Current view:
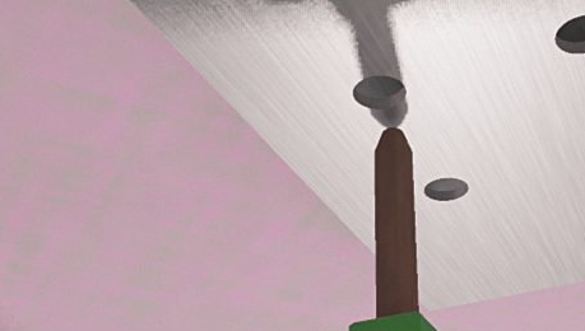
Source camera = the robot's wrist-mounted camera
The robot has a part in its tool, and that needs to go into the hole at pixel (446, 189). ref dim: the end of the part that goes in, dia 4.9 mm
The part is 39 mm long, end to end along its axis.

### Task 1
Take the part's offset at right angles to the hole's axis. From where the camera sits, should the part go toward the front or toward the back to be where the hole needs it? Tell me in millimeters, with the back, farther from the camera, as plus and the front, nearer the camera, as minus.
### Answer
+16.4 mm

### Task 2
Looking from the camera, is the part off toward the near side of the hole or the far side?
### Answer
Near side

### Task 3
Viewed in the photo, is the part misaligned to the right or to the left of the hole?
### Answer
Left
